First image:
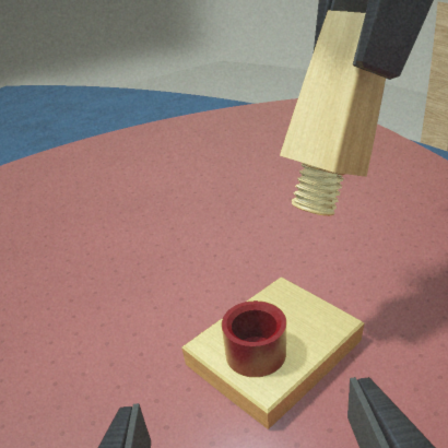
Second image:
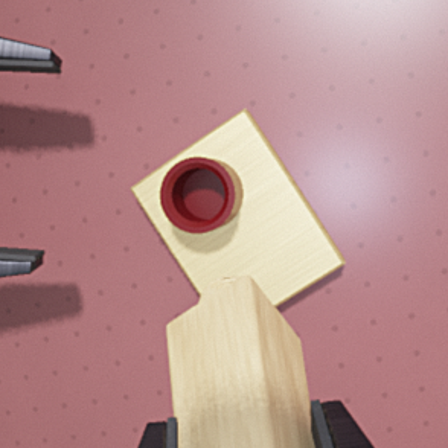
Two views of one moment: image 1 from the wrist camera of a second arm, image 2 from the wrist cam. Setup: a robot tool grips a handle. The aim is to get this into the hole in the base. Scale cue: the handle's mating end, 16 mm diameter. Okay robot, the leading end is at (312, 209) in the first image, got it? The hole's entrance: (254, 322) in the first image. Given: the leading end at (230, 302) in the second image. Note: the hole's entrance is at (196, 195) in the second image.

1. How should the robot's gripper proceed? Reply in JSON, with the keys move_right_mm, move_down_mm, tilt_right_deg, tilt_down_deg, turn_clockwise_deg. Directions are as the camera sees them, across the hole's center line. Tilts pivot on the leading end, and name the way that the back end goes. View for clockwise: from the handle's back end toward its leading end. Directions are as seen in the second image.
{"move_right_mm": -15.7, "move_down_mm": -25.9, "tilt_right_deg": -12, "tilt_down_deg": -17, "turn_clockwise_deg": 0}
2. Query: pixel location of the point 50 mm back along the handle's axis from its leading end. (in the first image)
(348, 70)
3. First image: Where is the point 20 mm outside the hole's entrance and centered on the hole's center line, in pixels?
(251, 277)
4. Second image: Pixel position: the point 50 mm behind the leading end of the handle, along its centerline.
(246, 433)
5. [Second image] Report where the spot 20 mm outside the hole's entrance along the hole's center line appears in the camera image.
(180, 197)
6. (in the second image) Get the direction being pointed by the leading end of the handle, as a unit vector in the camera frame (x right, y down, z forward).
[-0.13, -0.49, 0.86]
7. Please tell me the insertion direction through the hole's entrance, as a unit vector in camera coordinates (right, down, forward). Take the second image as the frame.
[0.08, -0.21, 0.97]
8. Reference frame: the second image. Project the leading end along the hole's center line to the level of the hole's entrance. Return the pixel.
(249, 281)
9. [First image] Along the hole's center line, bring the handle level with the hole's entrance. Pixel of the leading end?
(309, 283)
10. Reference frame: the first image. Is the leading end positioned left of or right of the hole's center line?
right
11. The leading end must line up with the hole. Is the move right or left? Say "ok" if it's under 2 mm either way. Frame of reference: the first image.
left
